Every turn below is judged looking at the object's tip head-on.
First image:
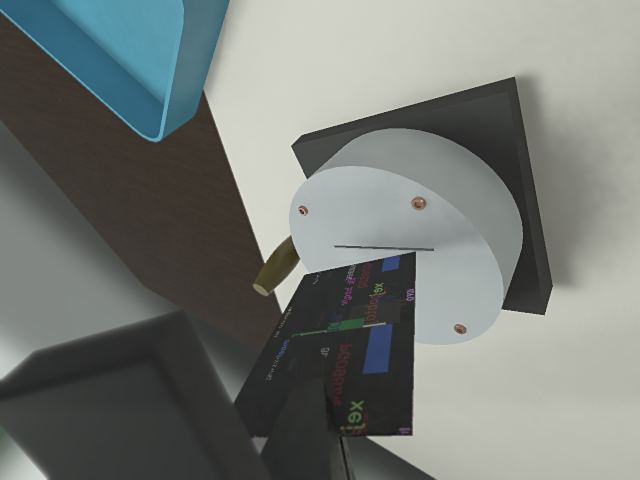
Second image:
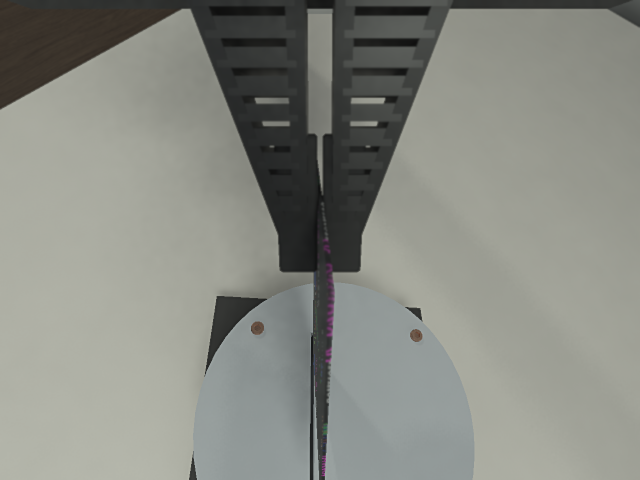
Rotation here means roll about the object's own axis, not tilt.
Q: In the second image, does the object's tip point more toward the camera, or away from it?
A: Away

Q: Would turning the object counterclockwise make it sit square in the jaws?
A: Yes

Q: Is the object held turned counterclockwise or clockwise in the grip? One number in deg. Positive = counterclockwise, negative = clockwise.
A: -3
